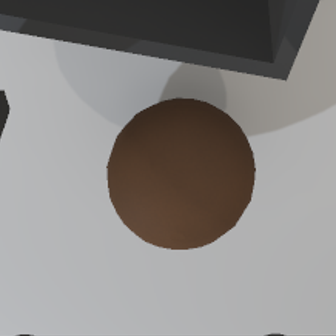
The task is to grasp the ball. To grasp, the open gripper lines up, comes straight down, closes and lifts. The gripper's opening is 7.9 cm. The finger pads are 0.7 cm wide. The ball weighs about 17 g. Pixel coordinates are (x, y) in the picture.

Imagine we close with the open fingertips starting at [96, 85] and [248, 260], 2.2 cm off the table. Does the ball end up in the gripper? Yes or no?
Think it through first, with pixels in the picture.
Way in: clear.
The fingers overlap it by 1.6 cm from their tips.
Width at the pads: 3.7 cm
Once gripped, the pads press on it about 10° from head-on.
Weight: about 17 g
Center of mass: [181, 172], 0.1 cm horizontally from the middle of where it's gripped
The pads can hold that.
Answer: Yes
